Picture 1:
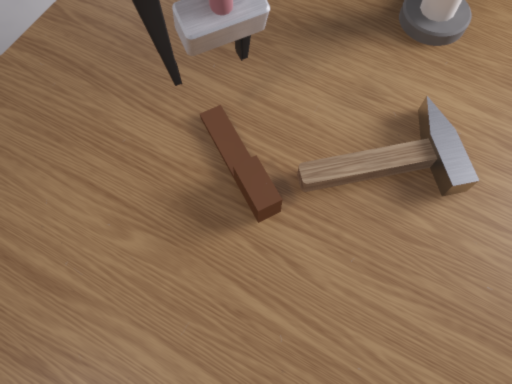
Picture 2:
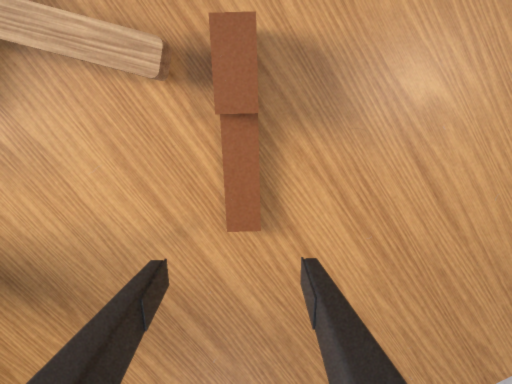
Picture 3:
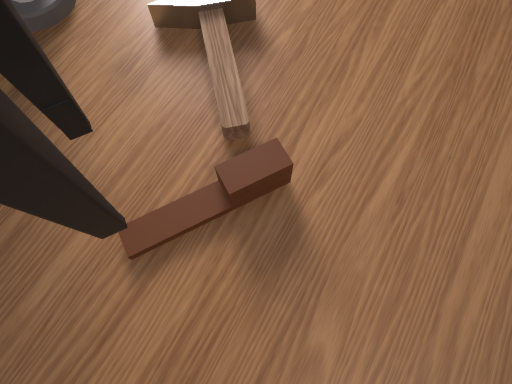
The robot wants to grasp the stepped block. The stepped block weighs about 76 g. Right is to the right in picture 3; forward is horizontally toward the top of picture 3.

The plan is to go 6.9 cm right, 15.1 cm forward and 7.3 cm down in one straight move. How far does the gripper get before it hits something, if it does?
All the way
